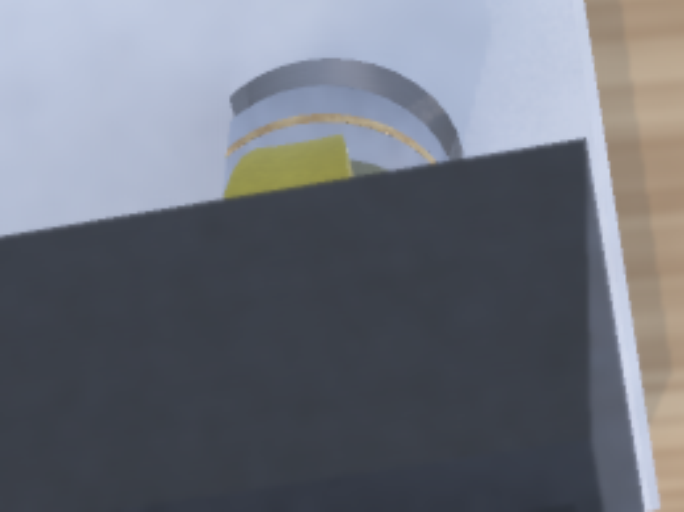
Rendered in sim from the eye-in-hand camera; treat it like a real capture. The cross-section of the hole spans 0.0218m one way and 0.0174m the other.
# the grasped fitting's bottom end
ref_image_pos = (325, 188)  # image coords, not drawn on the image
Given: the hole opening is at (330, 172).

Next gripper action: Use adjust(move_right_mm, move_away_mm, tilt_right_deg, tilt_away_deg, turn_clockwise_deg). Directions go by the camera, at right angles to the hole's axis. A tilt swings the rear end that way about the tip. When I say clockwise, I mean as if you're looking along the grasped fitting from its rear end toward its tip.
adjust(0.4, -0.4, 0, 0, 0)
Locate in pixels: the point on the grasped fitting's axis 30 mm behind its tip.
(325, 475)
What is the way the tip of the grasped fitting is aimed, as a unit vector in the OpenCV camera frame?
[0.00, -0.43, 0.90]
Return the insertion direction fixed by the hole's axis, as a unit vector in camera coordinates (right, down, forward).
[0.00, -0.43, 0.90]
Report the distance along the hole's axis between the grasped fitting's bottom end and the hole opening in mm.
1.6 mm
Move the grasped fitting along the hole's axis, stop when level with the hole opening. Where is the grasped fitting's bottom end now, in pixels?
(325, 176)
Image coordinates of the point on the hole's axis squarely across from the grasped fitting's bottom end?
(330, 184)
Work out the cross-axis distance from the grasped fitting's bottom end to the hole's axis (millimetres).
0.6 mm
